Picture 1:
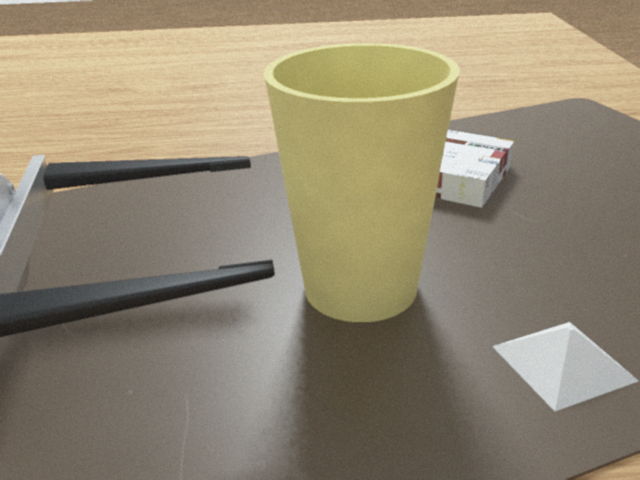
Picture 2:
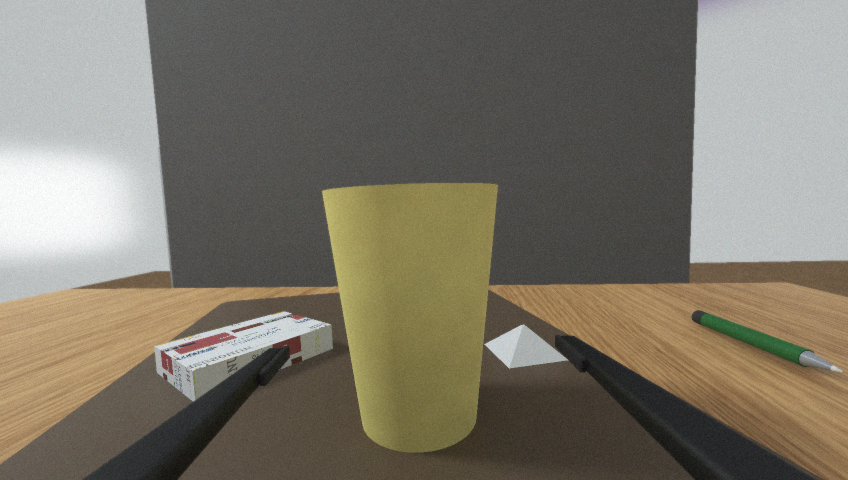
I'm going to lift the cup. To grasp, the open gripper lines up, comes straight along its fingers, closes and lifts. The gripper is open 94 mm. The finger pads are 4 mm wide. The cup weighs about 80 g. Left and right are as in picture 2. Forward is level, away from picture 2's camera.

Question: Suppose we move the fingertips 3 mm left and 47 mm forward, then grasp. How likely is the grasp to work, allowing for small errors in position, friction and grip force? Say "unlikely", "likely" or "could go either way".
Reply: likely

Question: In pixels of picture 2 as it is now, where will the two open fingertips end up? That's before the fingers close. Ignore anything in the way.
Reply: (318, 313) and (512, 306)

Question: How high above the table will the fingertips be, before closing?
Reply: 53 mm

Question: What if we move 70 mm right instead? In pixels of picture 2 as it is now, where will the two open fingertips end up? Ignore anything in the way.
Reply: (487, 344) and (750, 334)

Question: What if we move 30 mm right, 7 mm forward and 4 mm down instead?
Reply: (378, 351) and (628, 341)

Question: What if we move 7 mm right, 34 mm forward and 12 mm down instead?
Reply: (336, 347) and (543, 338)
